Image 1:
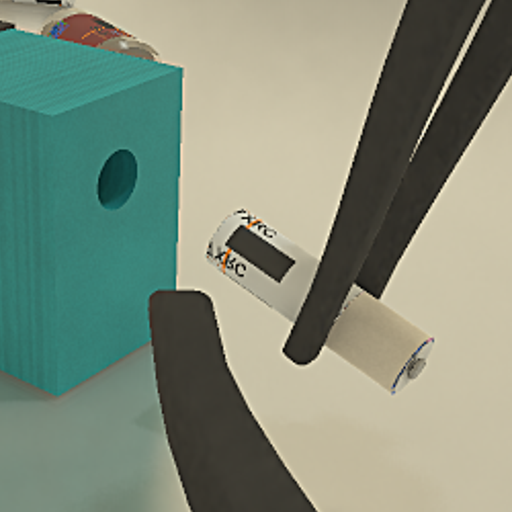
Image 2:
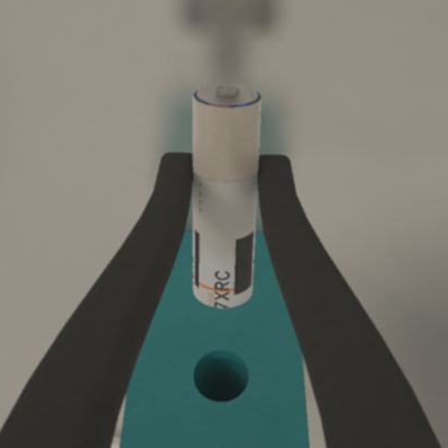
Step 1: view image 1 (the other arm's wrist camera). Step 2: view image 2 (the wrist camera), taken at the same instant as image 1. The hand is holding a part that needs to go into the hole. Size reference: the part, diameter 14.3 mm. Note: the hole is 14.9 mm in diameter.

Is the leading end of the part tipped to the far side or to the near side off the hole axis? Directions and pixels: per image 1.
Near side

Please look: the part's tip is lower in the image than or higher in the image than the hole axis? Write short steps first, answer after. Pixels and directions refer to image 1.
Leading end at (226, 235), hole at (117, 180)
Gap along the axis ≈ 31.1 mm
Pushed straight in, it lands at (118, 200)
Its miss has a component of 19.0 px toward the bottom of the picture
Scale that way ≈ 4.24 px/mm
Offset = 19.0 / 4.24 = 4.5 mm
=> Lower

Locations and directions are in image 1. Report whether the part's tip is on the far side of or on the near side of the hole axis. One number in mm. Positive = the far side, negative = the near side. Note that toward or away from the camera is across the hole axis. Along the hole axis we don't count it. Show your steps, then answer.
Image 1: leading end at (226, 235), hole at (117, 180)
Image 2: leading end at (222, 290), hole at (221, 375)
Let g be the gap along the axis, d the offset away from image 1's camera, and s the offset downward in image 1
s ≈ 4.5 mm
In image 1 it looks 26.6 mm out along the axis: 0.81 g + 0.59 d - 0.01 s = 26.6
In image 2 it looks -0.2 mm across the axis (right is positive): -0.89 d + 0.47 s = -0.2
Solving: g = 31.0 mm, d = 2.6 mm
=> 2.6

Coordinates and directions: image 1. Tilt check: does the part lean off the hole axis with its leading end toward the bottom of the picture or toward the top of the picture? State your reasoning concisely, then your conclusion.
Leading end at (226, 235)
50 mm back along its center line: (414, 367)
If it were straight, that would be at (434, 303)
The difference has a component of 68.6 px toward the bottom of the picture
At about 4.97 px/mm, that's 68.6 / 4.97 = 13.8 mm
Its rear end leans asin(13.8 / 50) = 16° that way, so its leading end points toward the top of the picture
=> Up
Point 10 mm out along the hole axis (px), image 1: (151, 190)
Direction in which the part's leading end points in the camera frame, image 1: [-0.72, -0.55, 0.43]
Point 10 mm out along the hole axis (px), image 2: (221, 355)
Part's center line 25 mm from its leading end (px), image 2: (224, 198)
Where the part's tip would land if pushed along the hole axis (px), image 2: (221, 357)
